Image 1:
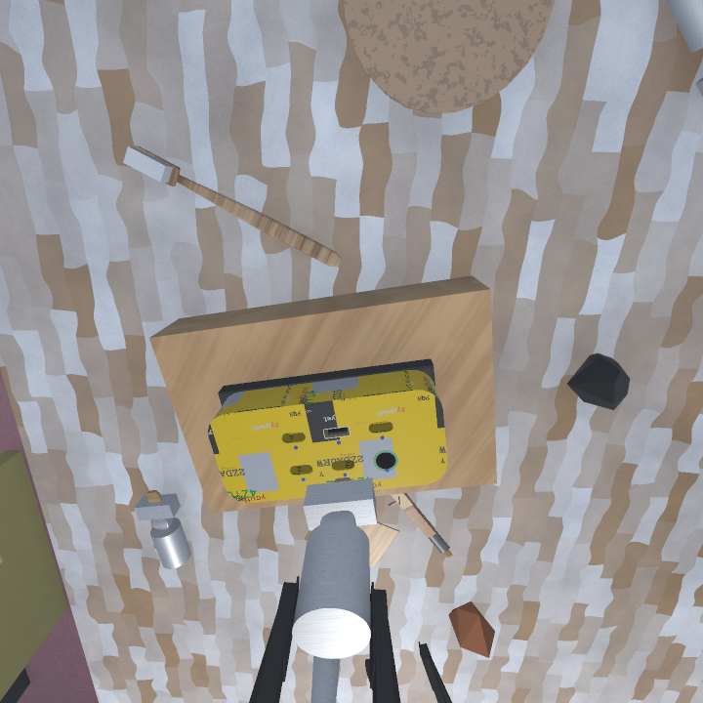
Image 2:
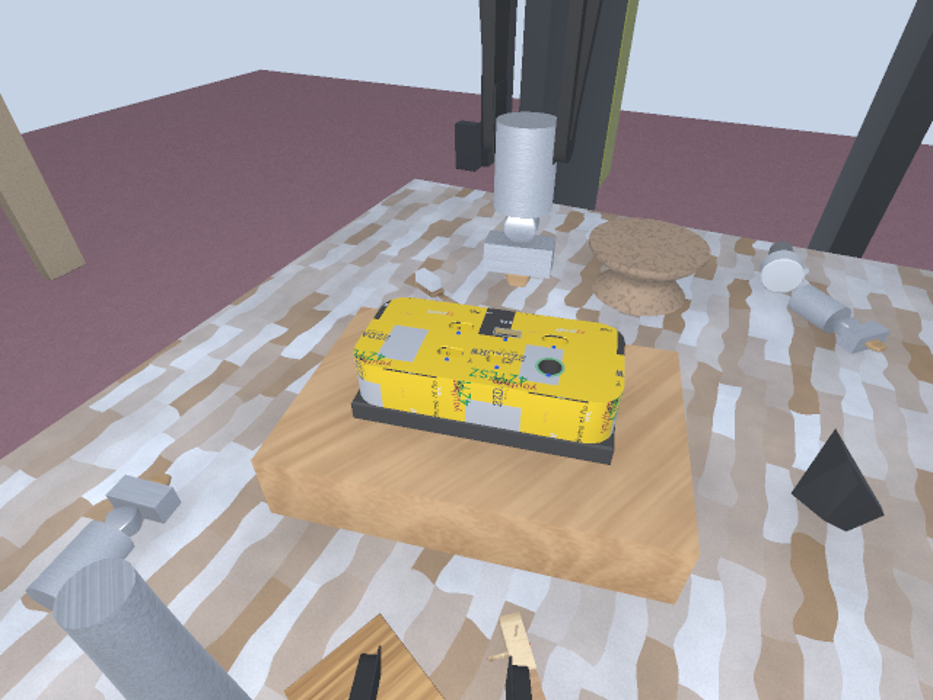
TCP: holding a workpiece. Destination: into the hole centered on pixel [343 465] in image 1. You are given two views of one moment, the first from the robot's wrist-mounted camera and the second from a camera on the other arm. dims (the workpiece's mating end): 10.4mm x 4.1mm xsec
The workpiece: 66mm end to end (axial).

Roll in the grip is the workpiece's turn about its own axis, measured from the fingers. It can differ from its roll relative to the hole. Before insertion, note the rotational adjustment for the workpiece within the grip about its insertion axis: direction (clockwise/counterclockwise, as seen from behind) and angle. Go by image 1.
Clockwise, 13°

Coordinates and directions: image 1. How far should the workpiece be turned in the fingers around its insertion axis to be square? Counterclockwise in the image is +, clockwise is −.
-13°

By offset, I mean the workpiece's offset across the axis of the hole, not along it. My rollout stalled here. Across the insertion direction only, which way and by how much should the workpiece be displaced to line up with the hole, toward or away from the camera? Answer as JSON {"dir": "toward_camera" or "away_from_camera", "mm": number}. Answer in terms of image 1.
{"dir": "away_from_camera", "mm": 14.7}

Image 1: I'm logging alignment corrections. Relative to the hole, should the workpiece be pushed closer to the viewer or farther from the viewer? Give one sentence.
It should be pushed farther from the viewer.

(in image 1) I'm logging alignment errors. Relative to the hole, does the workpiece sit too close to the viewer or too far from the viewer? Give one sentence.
It sits too close to the viewer.
